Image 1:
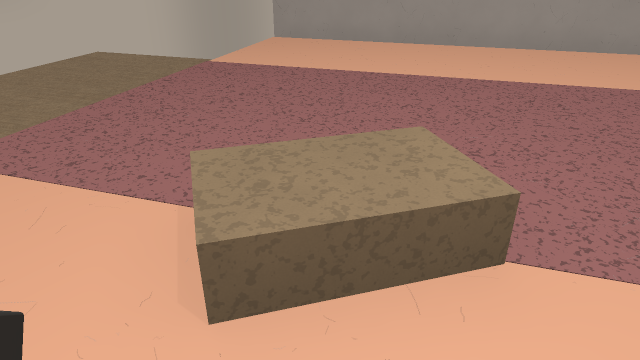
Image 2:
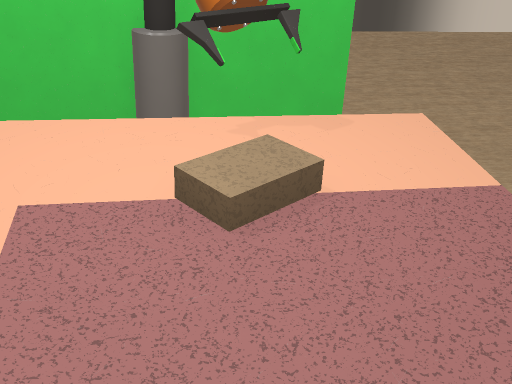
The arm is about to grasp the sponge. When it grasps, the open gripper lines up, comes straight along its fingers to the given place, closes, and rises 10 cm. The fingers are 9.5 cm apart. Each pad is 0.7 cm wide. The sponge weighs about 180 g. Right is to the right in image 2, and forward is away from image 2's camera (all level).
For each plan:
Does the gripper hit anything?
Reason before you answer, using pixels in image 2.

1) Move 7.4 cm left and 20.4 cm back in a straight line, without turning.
Path of the gripper's tip: [262, 57] to [164, 131]
Height above the table: 7.5 cm to 7.5 cm
Nothing is in the way.
Answer: No
